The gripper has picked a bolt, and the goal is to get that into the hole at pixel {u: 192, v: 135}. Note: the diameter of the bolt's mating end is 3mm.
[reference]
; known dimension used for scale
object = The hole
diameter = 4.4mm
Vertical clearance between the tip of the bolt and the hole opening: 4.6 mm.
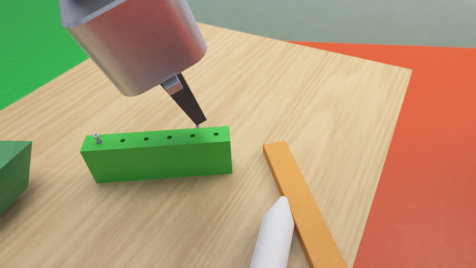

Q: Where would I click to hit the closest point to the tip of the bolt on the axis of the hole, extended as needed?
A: [192, 131]

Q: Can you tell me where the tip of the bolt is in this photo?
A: [197, 127]

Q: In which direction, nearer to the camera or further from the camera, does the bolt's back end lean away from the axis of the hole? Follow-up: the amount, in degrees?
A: Unclear from this view: probably between 75° nearer and 14° further. I'd look again from closer, or from another side.

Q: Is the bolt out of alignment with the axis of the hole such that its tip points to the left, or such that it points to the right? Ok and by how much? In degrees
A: Unclear from this view: somewhere between 48° left and 41° right. A closer look or another angle would help.

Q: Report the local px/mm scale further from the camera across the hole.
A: 0.8

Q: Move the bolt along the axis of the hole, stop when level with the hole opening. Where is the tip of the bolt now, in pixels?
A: [198, 131]

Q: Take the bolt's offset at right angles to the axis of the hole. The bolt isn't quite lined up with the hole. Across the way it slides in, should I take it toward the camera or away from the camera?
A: toward

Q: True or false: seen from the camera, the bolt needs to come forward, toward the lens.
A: True

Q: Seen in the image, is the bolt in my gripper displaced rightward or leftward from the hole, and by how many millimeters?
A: Rightward, 5 mm

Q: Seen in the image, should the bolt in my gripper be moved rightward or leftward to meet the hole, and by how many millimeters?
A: Leftward, 5 mm

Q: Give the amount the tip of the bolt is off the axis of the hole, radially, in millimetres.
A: 7

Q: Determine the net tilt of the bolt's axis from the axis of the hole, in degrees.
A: 9
